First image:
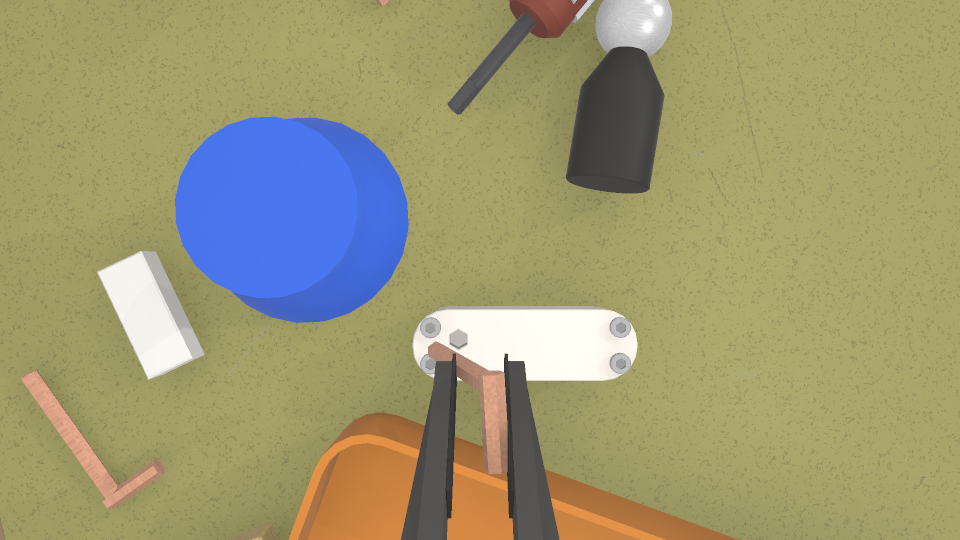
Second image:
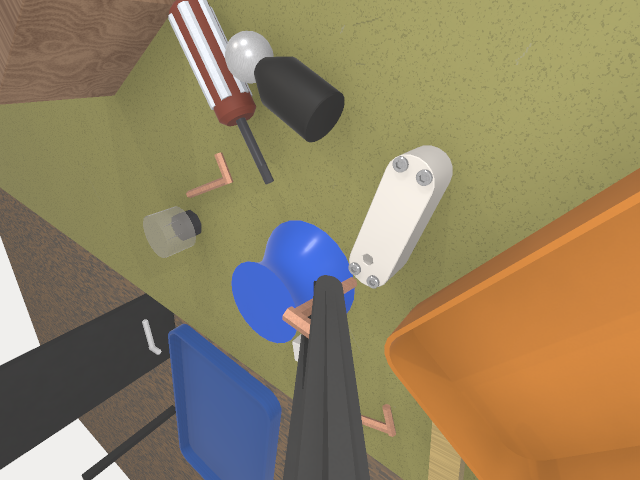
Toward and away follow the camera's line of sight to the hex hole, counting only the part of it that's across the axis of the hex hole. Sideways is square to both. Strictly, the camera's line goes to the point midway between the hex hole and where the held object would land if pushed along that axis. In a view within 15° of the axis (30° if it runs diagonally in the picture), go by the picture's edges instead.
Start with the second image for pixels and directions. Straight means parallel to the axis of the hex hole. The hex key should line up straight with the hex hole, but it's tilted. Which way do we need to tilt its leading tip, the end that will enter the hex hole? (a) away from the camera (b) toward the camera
b
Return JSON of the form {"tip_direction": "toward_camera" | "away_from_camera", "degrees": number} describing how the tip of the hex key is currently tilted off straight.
{"tip_direction": "away_from_camera", "degrees": 16}
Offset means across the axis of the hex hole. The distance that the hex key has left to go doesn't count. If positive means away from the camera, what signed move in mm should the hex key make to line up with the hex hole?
-5 mm
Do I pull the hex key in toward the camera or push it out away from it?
Pull it in toward the camera, 5 mm.
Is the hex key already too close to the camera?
No
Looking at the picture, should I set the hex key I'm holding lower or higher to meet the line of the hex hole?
higher
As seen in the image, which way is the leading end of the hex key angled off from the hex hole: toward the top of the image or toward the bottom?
bottom
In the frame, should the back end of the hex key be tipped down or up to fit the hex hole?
down
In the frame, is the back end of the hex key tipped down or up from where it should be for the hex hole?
up
